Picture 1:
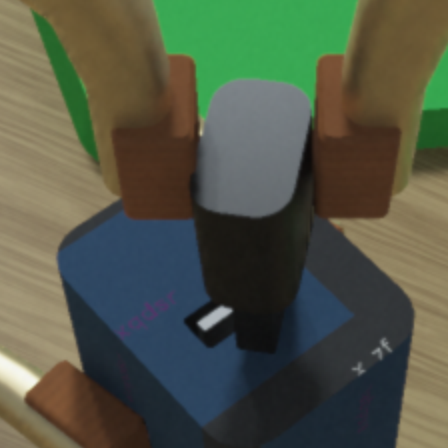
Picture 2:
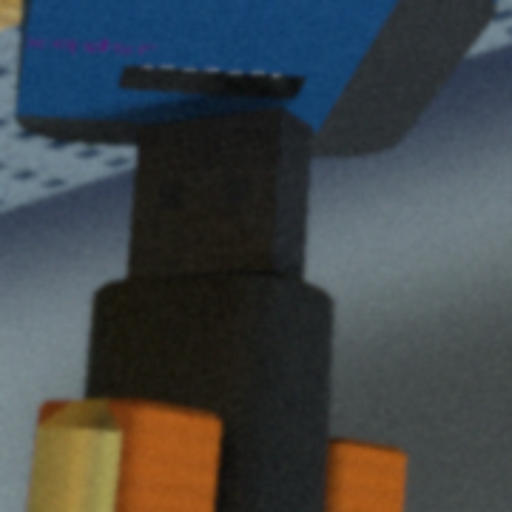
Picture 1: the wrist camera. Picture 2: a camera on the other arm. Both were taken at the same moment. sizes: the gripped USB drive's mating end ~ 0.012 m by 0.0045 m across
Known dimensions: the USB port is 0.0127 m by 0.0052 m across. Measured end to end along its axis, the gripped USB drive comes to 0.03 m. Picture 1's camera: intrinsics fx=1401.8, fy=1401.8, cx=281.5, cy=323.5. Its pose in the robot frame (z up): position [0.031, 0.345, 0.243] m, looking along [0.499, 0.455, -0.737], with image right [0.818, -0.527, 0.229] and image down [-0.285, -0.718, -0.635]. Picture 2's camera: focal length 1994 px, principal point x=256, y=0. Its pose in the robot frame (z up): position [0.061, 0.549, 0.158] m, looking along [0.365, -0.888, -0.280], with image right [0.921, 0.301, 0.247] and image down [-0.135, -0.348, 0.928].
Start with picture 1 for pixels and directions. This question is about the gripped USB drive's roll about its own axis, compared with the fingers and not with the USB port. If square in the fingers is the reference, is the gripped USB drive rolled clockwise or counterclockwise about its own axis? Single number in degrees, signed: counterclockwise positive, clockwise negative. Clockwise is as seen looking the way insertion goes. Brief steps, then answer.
Across its leading end, its midline runs from x=246, y=304 to x=285, y=310
Square in the fingers, that would run from x=246, y=308 to x=285, y=306
So it's rolled about 11° clockwise
So: -11
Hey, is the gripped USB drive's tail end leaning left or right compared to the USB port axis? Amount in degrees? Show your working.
Leading end at x=265, y=307
20 mm back along its center line: x=256, y=205
If it were straight, that would be at x=263, y=200
The difference has a component of 7.4 px left
At about 9.85 px/mm, that's 7.4 / 9.85 = 0.8 mm
Its tail end leans asin(0.8 / 20) = 2° that way, so its leading end points right
So: Left, 2°
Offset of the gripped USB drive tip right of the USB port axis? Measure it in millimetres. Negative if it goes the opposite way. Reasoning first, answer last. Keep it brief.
Leading end at x=265, y=307, USB port at x=238, y=305
Gap along the axis ≈ 1.9 mm
Pushed straight in, it lands at x=266, y=316
Its miss has a component of 27.3 px right
Scale that way ≈ 8.68 px/mm
Offset = 27.3 / 8.68 = 3.1 mm
So: 3.1
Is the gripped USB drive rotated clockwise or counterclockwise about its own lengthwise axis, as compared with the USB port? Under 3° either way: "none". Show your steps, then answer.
Across its leading end, its midline runs from x=246, y=304 to x=285, y=310
Matched to the USB port, that would run from x=253, y=294 to x=278, y=320
So it's rolled about 39° counterclockwise
So: Counterclockwise
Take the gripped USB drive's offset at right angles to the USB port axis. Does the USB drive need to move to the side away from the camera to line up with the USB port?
Yes
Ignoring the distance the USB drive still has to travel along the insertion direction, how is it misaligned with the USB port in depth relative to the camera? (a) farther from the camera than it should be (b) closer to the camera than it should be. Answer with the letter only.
b
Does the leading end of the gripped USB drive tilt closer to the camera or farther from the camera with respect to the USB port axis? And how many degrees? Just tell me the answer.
Farther, 2°
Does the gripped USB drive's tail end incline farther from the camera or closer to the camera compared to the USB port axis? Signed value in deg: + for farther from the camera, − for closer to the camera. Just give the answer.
-2
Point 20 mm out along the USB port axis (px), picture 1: x=233, y=199
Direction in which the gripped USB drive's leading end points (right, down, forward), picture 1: [0.04, 0.51, 0.86]
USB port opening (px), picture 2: x=211, y=82
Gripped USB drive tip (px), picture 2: x=224, y=124
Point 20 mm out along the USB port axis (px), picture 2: x=205, y=369
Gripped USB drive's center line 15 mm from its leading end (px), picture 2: x=210, y=333
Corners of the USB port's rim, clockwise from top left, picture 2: x=124, y=64, x=308, y=76, x=295, y=100, x=117, y=89
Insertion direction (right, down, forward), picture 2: [0.01, -0.93, 0.37]
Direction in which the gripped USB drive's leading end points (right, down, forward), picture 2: [0.06, -0.93, 0.37]
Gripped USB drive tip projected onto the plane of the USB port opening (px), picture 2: x=225, y=98
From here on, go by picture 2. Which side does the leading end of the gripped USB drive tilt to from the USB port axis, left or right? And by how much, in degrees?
Right, 3°
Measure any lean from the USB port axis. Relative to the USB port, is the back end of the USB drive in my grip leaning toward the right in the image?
No
